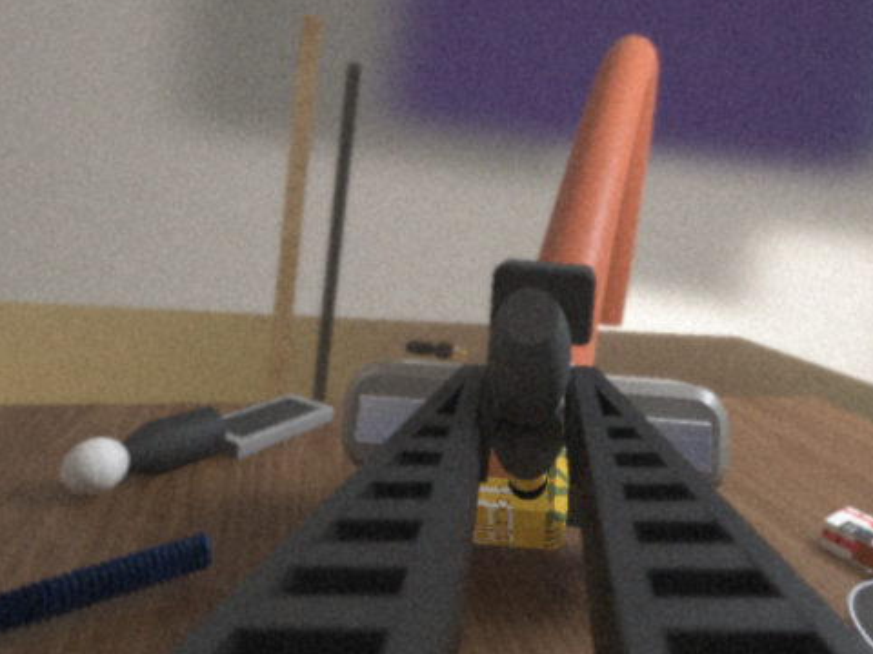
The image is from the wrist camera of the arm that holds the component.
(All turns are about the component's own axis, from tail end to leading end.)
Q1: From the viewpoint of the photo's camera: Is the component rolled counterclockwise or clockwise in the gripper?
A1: clockwise

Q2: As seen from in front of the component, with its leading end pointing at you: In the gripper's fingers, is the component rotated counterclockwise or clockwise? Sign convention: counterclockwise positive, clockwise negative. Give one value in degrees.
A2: 3

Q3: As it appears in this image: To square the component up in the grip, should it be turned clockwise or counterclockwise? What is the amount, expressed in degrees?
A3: 3° counterclockwise
